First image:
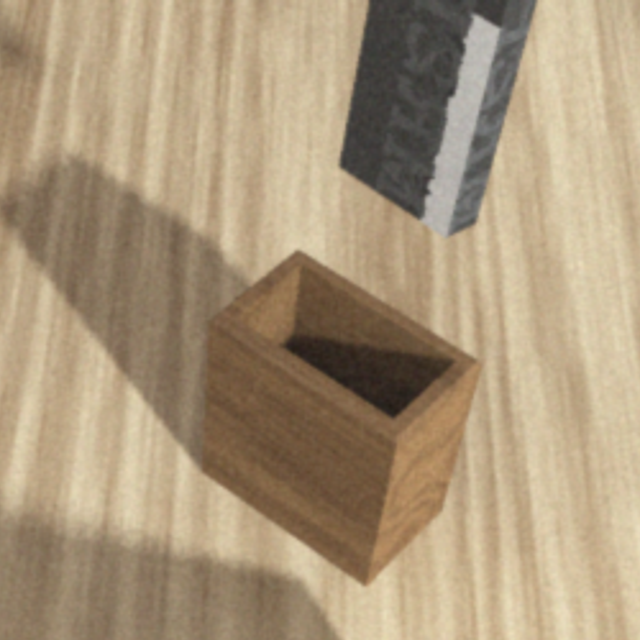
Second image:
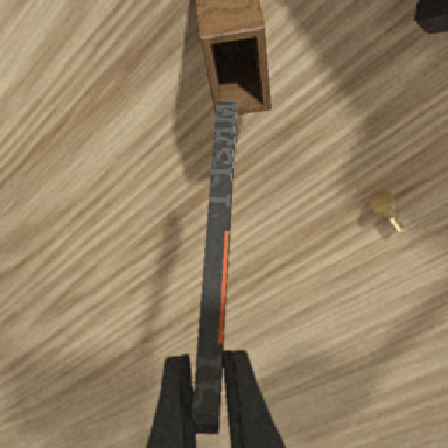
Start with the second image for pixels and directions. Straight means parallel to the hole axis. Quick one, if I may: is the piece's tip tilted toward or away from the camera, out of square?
Toward

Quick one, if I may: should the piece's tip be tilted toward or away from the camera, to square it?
Away

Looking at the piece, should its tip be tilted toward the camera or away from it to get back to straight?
away

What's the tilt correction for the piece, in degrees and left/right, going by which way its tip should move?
8.6° left

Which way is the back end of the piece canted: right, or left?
It's canted left.

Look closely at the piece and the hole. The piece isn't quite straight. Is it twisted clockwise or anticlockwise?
clockwise

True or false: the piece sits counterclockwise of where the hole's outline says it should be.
False.

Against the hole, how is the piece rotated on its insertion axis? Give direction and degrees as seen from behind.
Clockwise 7.5°

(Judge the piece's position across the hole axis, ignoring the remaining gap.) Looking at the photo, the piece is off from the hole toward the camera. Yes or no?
Yes

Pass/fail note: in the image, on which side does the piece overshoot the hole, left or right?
Left
